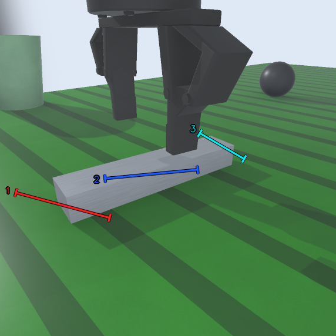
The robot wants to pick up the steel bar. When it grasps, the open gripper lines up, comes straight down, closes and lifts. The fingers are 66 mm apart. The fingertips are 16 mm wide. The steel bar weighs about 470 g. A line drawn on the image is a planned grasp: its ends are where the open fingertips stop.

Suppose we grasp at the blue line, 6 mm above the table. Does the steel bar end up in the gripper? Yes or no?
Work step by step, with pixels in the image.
Open fingertips: (105, 178) and (197, 169)
Way in: a finger hits the steel bar at (198, 156).
Answer: No
